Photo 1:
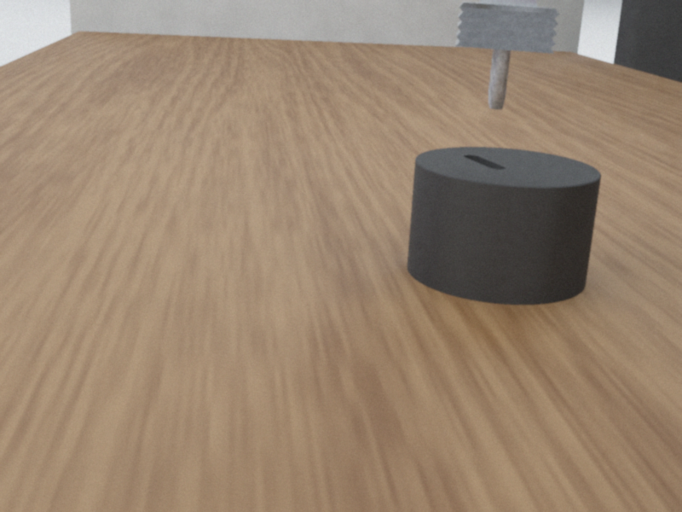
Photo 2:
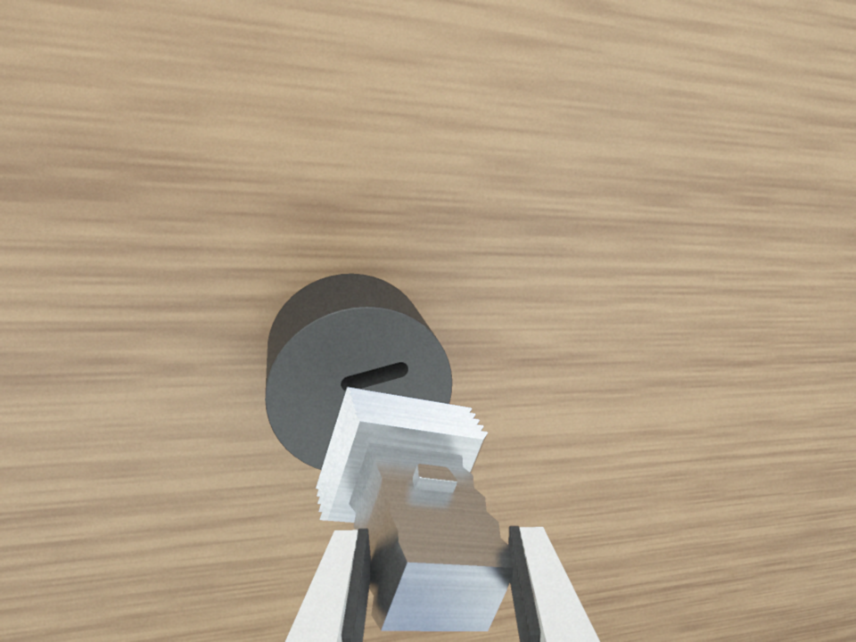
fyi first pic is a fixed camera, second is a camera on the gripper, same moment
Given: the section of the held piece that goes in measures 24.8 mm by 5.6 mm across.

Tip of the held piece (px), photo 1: [495, 106]
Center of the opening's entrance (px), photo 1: [484, 161]
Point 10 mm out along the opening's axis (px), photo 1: [486, 136]
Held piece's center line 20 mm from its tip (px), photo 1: [501, 51]
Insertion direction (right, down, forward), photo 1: [-0.05, 0.95, 0.31]
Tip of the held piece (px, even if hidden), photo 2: [381, 410]
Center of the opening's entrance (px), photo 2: [375, 376]
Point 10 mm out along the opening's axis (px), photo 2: [379, 389]
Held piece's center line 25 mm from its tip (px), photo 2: [397, 454]
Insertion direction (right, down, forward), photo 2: [-0.25, -0.35, 0.90]
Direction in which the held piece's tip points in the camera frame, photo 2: [-0.26, -0.37, 0.89]
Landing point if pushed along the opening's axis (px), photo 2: [371, 381]
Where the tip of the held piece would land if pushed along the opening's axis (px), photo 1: [489, 162]
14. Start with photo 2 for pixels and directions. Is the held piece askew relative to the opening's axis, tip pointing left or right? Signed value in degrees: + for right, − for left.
-0.6
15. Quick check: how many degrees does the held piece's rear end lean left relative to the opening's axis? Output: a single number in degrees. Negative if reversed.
-0.6
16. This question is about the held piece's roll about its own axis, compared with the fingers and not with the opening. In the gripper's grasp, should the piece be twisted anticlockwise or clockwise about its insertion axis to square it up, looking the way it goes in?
Anticlockwise
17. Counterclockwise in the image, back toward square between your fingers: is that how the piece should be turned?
Yes
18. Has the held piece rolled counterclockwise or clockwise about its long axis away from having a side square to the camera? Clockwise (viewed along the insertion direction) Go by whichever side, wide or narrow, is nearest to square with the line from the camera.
Clockwise
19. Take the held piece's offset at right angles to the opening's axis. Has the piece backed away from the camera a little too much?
Yes
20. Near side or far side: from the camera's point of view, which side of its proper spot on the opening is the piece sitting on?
Far side
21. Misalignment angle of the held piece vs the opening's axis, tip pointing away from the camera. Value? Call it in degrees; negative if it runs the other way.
-1.3
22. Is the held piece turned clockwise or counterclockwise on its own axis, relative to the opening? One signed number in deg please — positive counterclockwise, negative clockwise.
-28.8
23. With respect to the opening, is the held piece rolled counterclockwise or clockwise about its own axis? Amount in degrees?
28.8° clockwise
